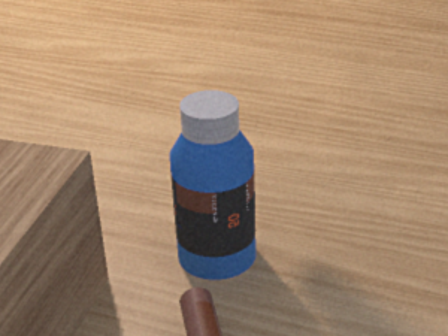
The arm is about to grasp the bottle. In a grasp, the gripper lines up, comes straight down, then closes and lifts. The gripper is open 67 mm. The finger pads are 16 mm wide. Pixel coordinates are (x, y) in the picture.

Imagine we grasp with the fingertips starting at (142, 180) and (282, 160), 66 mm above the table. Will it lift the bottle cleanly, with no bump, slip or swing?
No.
